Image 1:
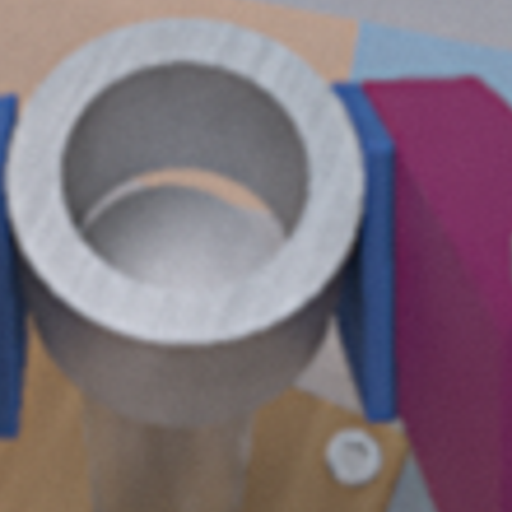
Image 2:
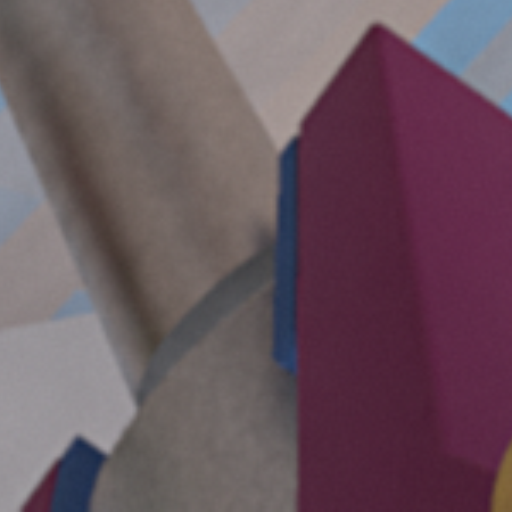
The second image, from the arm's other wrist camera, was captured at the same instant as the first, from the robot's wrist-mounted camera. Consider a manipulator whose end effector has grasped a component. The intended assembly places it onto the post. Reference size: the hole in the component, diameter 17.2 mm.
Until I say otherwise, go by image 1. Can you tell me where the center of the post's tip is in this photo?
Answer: (170, 279)

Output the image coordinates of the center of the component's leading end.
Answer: (181, 270)

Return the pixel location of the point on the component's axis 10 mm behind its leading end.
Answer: (183, 218)

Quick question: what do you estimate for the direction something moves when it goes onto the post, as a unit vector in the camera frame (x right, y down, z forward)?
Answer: [0.00, 0.54, 0.84]

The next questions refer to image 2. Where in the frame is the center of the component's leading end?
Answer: (249, 382)

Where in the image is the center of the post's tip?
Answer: (238, 323)

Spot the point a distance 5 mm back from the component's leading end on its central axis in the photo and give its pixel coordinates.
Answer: (287, 459)

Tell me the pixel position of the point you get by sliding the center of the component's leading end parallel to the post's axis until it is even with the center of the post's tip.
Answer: (226, 334)

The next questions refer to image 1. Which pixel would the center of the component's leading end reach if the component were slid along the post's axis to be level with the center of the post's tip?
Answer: (181, 287)

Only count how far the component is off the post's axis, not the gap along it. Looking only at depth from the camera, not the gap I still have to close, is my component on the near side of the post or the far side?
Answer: It's on the near side.
